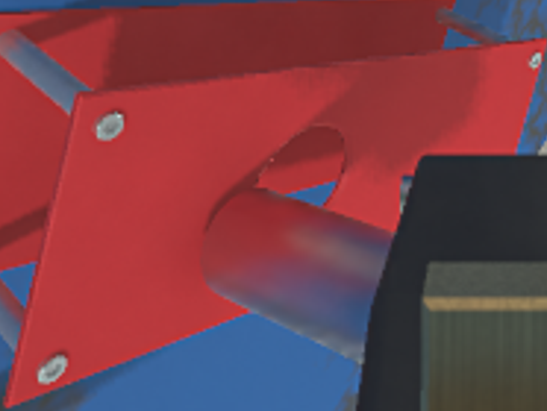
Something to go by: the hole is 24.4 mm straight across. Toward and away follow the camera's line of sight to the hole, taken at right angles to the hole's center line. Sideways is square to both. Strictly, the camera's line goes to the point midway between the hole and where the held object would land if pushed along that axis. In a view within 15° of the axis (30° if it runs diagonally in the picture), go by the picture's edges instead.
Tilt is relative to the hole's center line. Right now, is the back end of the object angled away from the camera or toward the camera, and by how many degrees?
Toward the camera, 10.1 degrees

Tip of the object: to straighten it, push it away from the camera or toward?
Toward

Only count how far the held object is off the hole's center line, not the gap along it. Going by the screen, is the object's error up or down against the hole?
The error is down on the screen.

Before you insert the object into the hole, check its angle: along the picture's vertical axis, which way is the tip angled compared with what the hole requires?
Down

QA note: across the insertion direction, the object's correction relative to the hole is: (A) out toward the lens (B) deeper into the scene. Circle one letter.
B

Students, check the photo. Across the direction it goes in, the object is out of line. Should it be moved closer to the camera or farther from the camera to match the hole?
Farther

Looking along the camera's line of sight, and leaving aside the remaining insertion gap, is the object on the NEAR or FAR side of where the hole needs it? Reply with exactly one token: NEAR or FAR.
NEAR
